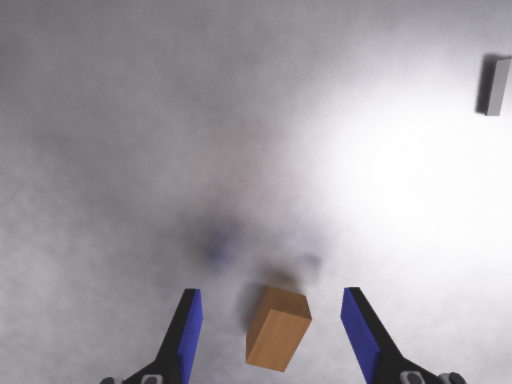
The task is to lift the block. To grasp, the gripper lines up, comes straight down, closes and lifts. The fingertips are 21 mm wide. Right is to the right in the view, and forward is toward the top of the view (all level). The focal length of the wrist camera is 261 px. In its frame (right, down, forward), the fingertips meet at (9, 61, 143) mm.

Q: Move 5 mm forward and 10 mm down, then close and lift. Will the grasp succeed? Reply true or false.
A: false

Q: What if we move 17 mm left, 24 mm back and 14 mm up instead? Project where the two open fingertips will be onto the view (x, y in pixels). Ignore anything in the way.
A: (167, 360) and (313, 358)

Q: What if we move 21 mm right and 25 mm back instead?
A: (240, 337) and (372, 336)
